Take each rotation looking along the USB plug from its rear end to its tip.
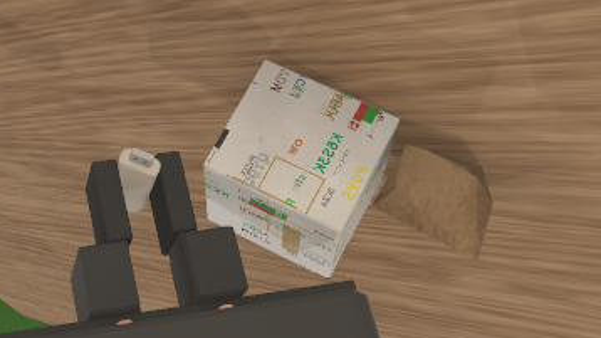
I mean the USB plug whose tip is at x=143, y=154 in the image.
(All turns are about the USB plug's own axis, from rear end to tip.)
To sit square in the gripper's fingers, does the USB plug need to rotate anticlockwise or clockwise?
Clockwise
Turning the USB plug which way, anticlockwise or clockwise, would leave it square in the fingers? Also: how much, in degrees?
31° clockwise
